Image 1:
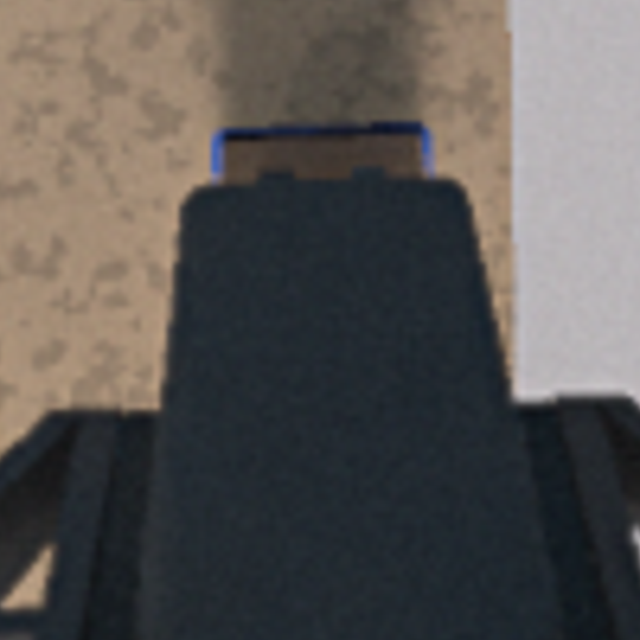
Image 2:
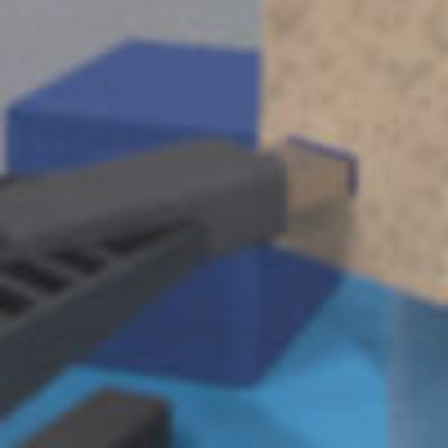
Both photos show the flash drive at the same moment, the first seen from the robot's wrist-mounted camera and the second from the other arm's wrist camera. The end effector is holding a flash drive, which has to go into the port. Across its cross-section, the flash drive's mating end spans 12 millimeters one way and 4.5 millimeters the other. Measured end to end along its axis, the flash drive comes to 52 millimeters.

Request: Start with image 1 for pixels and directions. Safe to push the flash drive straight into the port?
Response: Yes. It's lined up and straight, so slide it straight in.
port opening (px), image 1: (322, 169)
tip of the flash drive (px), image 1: (322, 170)
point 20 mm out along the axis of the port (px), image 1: (327, 332)
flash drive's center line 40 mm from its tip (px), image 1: (344, 572)
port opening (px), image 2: (320, 165)
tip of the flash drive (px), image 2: (318, 166)
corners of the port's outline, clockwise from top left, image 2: (288, 137), (355, 158), (354, 194), (287, 172)
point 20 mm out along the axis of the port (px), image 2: (202, 197)
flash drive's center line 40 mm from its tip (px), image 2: (62, 235)
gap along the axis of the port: 0.4 mm
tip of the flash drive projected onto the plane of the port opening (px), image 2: (320, 166)
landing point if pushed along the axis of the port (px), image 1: (322, 167)
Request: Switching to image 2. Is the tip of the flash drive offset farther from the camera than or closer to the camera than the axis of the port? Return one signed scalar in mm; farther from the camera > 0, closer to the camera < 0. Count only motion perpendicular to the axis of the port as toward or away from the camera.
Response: 0.0
